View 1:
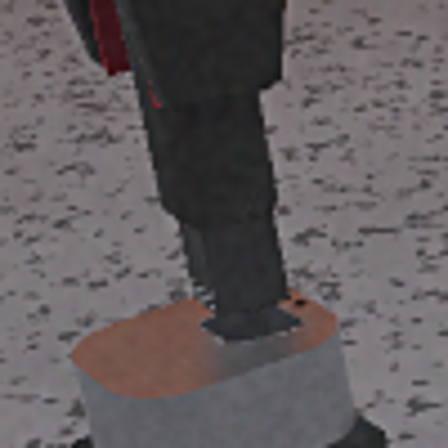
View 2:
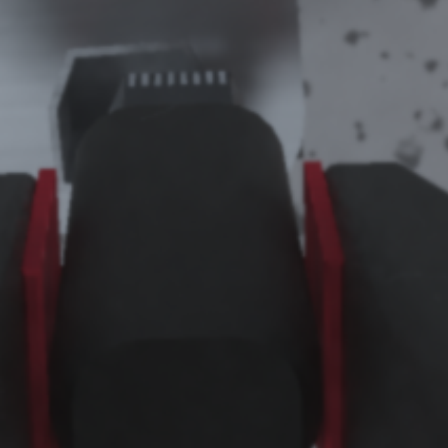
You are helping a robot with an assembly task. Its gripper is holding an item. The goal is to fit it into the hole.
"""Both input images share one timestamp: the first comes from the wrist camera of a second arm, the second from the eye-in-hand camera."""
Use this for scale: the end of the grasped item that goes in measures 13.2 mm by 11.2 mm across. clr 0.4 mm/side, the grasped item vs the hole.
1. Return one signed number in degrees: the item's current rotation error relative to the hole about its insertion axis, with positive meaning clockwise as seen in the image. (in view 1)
3
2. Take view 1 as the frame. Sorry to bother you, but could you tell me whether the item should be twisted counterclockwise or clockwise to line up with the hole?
Counterclockwise
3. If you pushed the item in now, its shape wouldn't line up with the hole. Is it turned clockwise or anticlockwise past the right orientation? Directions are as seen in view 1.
It's turned clockwise past it.
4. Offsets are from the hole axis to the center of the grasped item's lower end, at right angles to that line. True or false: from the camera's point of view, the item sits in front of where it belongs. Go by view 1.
False
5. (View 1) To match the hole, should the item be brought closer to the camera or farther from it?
Closer
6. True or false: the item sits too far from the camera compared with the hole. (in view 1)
True
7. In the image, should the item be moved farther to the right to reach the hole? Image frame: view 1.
Yes
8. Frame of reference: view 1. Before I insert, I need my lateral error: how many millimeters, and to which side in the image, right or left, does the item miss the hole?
0.6 mm, left
